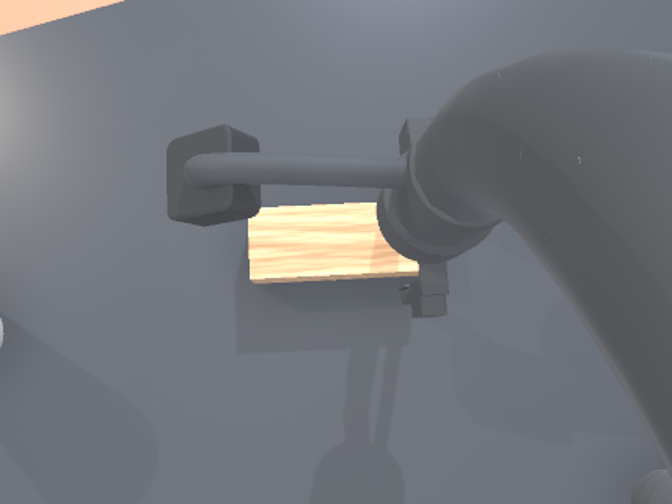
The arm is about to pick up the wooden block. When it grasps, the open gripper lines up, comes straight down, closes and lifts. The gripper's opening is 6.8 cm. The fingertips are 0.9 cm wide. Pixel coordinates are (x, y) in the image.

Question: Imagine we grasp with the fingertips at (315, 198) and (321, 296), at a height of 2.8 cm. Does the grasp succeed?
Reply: Yes.
